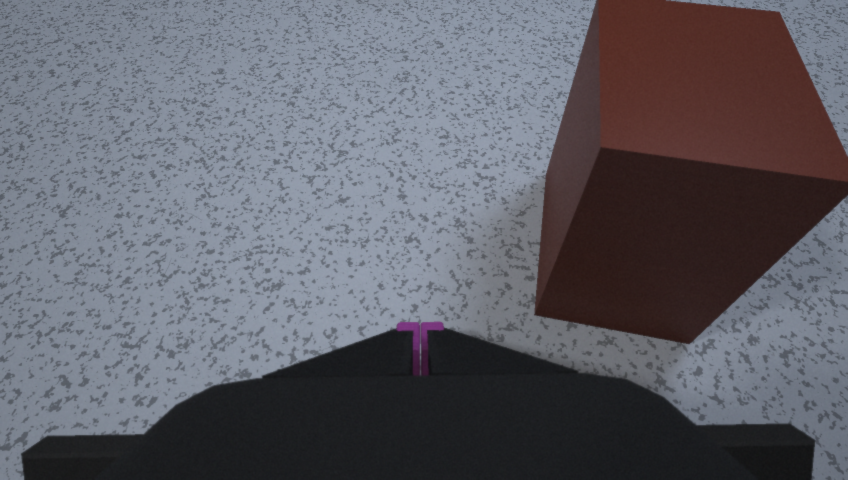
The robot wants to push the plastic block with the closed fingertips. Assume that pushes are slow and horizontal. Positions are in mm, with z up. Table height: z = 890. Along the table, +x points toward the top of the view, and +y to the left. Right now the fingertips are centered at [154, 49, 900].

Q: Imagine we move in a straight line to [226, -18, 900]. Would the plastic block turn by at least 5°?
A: Yes.

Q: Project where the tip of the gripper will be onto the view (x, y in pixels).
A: [596, 172]
